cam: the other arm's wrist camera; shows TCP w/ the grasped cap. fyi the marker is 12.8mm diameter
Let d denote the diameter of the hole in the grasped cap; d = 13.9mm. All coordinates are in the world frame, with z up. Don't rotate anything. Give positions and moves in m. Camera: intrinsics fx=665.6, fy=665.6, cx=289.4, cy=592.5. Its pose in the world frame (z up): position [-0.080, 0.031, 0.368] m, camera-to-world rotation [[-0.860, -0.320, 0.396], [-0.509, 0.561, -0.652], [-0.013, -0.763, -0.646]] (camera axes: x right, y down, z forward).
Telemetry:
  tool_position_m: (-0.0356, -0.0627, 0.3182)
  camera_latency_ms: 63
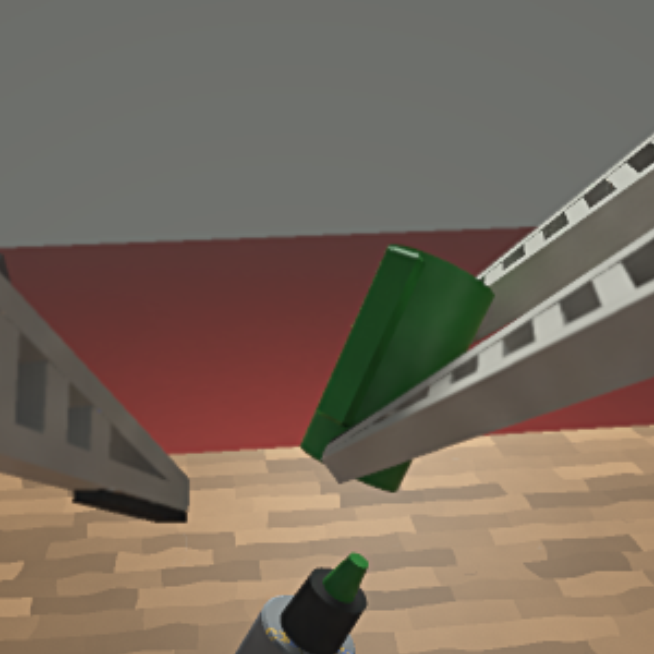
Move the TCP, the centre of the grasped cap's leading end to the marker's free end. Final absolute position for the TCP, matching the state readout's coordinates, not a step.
(-0.0410, -0.0575, 0.3048)
